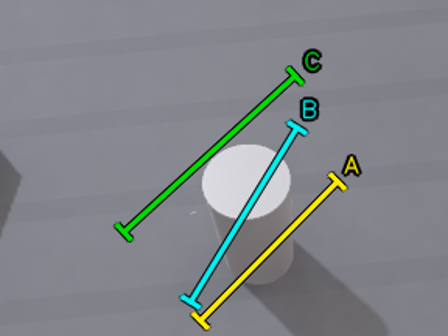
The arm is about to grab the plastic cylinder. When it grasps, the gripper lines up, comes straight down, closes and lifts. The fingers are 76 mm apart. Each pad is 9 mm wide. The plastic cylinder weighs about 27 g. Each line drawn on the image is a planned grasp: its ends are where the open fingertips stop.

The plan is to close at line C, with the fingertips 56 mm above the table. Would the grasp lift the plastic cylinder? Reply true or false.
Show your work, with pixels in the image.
Open fingertips: (123, 232) and (295, 75)
Way in: clear.
Between the pads: nothing. They close 4 mm short of it.
Answer: false
